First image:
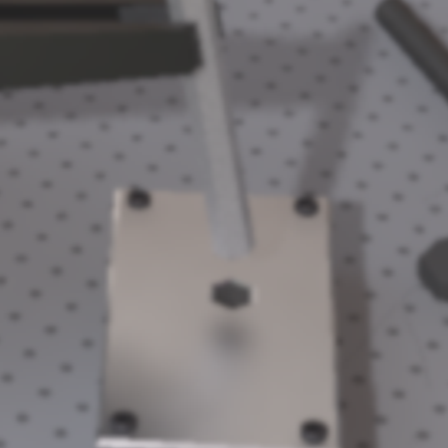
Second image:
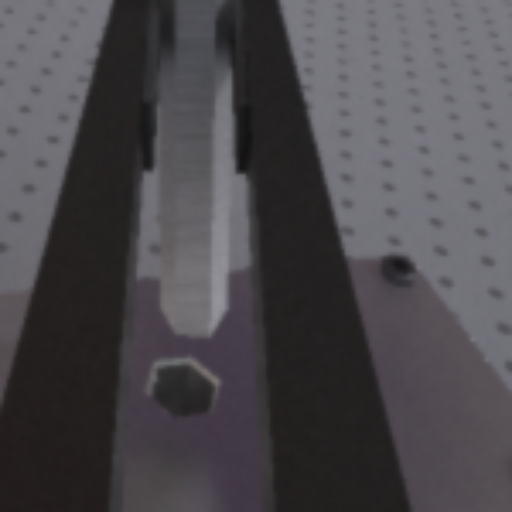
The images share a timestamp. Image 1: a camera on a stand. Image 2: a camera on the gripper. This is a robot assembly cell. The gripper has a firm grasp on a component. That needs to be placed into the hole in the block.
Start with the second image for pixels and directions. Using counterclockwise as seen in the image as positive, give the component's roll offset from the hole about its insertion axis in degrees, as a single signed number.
-18
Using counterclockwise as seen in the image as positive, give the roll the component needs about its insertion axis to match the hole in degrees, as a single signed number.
18
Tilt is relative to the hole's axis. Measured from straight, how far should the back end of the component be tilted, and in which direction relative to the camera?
15°, away from the camera
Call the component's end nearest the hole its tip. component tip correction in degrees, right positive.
-6
